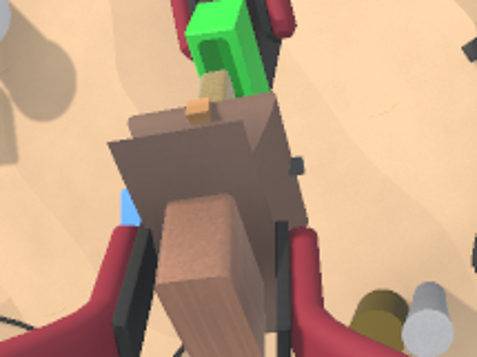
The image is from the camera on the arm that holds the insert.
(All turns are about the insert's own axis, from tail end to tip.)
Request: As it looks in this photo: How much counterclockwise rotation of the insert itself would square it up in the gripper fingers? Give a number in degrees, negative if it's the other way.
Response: -11
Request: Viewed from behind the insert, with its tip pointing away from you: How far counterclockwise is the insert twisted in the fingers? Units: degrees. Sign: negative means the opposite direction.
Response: 11
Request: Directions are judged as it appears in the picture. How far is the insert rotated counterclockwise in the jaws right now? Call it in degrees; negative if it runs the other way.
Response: 11
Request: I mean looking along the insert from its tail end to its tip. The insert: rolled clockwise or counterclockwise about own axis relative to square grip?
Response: Counterclockwise
